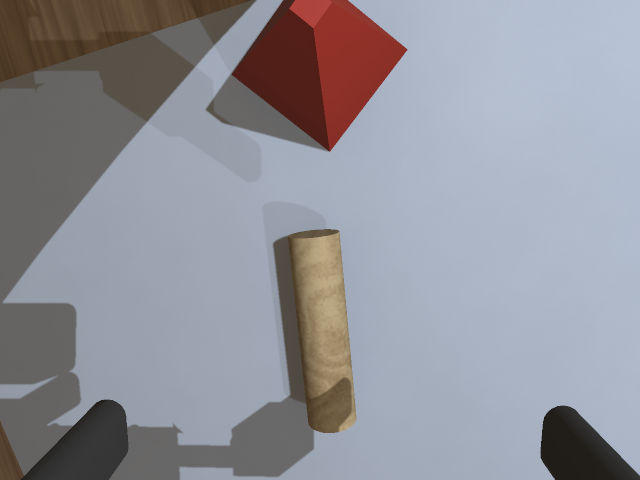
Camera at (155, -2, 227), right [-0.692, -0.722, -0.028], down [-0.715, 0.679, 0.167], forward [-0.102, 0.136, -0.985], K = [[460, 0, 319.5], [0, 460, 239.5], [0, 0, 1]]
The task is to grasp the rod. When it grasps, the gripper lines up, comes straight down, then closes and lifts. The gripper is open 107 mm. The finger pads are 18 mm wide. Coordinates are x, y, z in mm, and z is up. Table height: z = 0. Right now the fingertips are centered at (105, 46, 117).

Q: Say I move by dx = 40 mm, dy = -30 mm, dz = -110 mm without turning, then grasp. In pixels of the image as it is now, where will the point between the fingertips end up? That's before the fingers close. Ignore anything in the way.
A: (319, 204)

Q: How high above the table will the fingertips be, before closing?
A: 7 mm

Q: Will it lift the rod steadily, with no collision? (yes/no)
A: no
